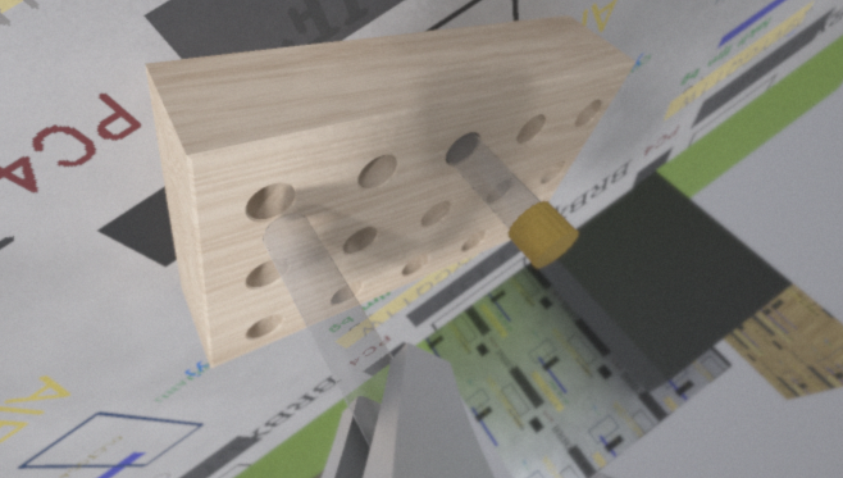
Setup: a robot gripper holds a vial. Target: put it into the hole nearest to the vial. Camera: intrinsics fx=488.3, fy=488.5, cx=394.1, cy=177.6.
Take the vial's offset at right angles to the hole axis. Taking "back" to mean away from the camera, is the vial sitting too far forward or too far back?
too far back
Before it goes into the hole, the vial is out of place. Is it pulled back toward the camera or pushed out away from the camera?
Pushed out
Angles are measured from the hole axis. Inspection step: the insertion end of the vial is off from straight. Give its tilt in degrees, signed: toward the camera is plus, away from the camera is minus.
-2°
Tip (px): (284, 229)
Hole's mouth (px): (272, 202)
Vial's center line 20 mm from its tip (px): (318, 289)
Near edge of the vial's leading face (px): (278, 217)
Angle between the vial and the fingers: 37°
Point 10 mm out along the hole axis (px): (287, 230)
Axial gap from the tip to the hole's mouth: 8 mm
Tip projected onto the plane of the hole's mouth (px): (272, 207)
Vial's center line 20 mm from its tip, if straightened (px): (318, 291)
